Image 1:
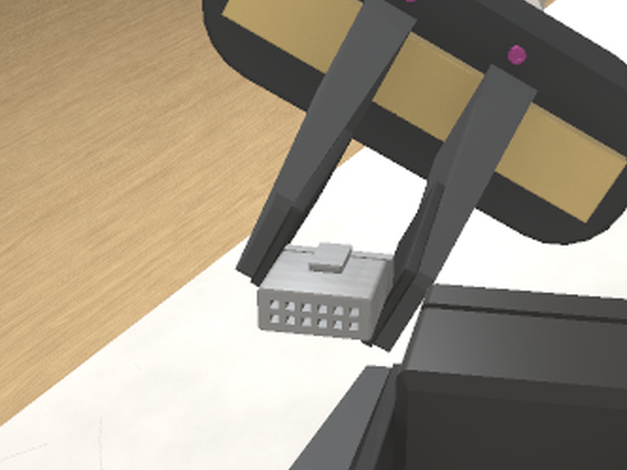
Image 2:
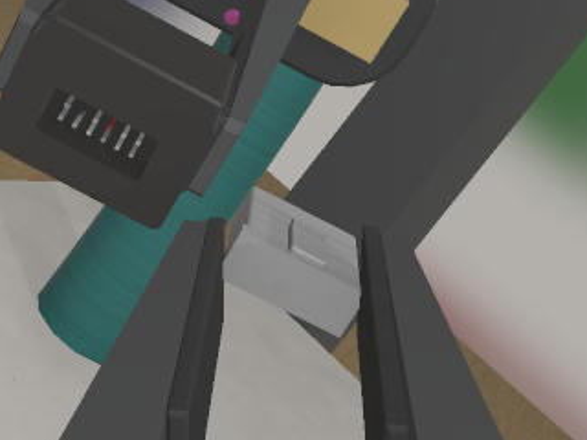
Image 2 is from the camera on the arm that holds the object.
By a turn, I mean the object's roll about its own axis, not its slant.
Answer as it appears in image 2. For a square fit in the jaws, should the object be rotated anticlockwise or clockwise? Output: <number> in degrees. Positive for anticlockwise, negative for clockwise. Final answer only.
26.4

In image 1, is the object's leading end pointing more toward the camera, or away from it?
toward
